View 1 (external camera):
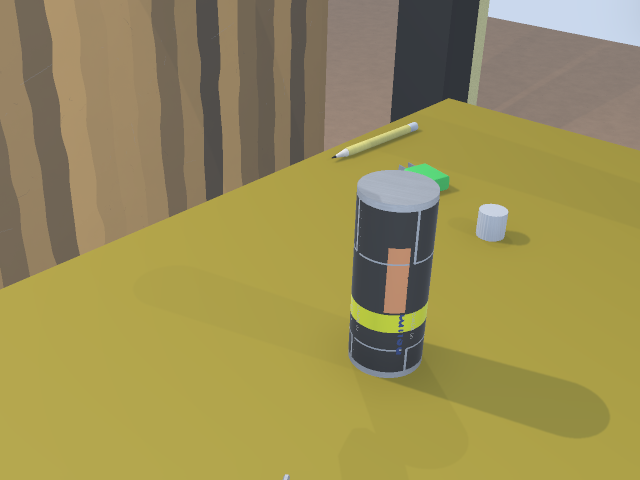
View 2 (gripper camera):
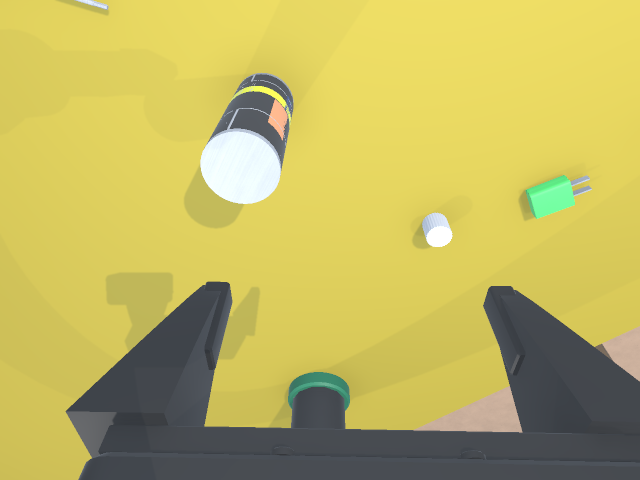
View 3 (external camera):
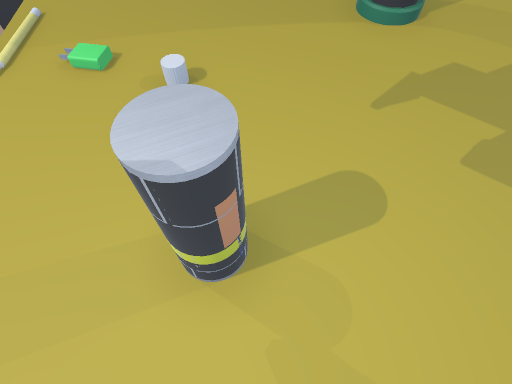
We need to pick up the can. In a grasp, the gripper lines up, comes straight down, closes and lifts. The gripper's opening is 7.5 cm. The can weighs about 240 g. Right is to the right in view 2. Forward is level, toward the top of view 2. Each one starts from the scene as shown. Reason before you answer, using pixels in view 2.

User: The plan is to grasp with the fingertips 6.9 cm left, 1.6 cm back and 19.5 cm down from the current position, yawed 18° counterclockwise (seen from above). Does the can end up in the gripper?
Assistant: Open fingertips: (190, 128) and (292, 96)
Their height above the table: 10.6 cm
Way in: clear.
The fingers overlap it by 2.8 cm from their tips.
They only catch its edge, so the first finger pushes it aside.
Answer: No

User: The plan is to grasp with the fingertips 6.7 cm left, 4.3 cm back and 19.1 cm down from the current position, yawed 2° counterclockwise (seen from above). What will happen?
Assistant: Open fingertips: (193, 154) and (299, 152)
Their height above the table: 11.0 cm
Way in: clear.
The fingers overlap it by 2.4 cm from their tips.
Width at the pads: 5.2 cm
Once gripped, the pads press on it head-on.
Weight: about 240 g
Center of mass: (254, 130), 0.2 cm horizontally from the middle of where it's gripped
The pads can hold that.
Answer: It's held firmly, and lifts cleanly.

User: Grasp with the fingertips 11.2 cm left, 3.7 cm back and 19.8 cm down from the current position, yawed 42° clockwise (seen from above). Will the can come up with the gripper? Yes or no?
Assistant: Open fingertips: (137, 105) and (226, 173)
Their height above the table: 10.3 cm
Way in: a finger hits the can at (220, 196).
Answer: No
